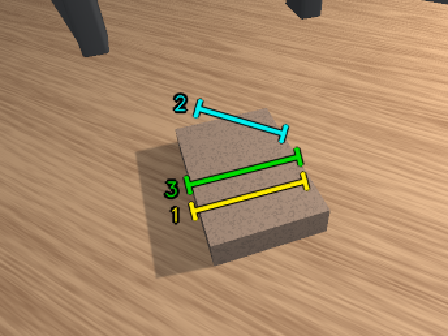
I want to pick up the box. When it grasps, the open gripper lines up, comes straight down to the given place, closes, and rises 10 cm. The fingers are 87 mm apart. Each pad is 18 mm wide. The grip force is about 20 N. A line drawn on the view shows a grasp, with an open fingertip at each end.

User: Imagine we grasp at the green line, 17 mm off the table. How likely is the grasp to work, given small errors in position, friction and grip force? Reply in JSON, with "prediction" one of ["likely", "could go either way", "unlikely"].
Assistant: {"prediction": "likely"}
